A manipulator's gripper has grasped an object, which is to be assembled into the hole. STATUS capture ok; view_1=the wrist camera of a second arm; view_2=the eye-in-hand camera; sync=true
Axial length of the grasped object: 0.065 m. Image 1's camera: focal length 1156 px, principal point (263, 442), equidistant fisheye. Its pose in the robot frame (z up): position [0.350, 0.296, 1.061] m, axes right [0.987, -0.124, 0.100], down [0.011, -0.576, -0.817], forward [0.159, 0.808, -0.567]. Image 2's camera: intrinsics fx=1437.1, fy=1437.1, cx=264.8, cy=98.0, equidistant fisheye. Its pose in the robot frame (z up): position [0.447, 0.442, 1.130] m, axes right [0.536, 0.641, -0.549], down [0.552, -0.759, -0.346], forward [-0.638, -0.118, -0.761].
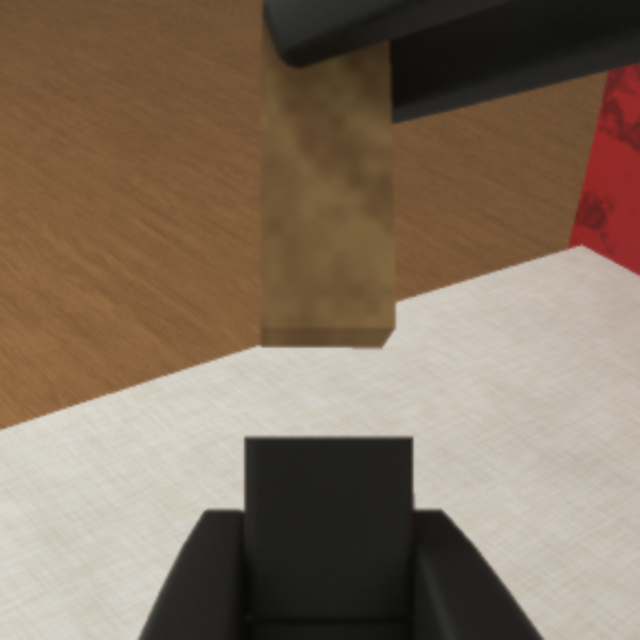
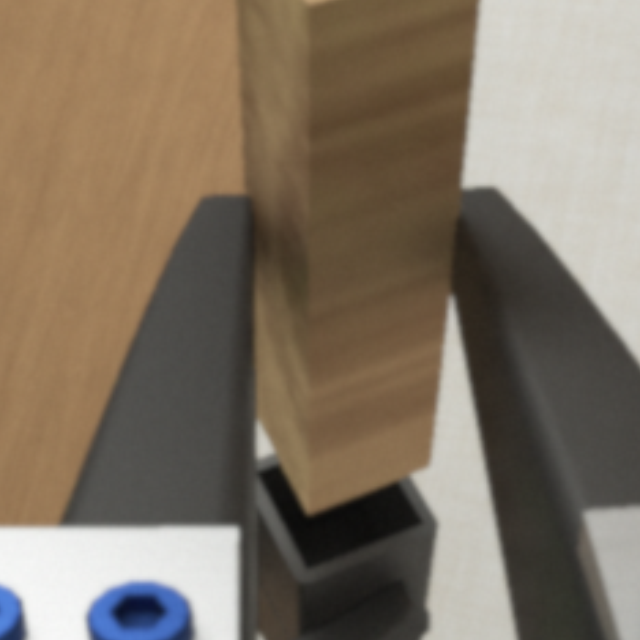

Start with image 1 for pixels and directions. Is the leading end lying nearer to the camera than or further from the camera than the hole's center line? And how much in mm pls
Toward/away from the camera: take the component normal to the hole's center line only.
0 mm

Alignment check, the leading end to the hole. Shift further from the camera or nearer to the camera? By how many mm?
0 mm

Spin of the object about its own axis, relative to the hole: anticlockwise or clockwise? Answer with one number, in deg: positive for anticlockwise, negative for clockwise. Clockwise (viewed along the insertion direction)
0

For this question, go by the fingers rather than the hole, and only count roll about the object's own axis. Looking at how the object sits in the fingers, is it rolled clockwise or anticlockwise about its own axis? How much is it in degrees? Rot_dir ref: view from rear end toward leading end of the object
Anticlockwise, 22°
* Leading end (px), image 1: (324, 338)
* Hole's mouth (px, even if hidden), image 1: (325, 441)
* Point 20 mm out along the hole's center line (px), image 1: (324, 260)
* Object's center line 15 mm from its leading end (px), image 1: (323, 205)
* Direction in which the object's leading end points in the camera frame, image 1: [0.00, 1.00, -0.07]
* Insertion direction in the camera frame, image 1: [0.00, 1.00, -0.07]
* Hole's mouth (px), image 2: (338, 497)
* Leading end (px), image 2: (341, 440)
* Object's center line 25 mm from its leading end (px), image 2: (346, 286)
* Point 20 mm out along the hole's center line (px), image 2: (341, 391)
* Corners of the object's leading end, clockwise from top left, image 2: (254, 413), (371, 370), (430, 466), (308, 514)
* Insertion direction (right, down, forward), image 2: [0.02, 0.75, 0.67]
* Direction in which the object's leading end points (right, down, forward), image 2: [0.02, 0.75, 0.67]
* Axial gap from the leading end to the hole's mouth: 11 mm
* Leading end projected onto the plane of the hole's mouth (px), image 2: (339, 497)
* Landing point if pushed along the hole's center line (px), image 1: (325, 442)
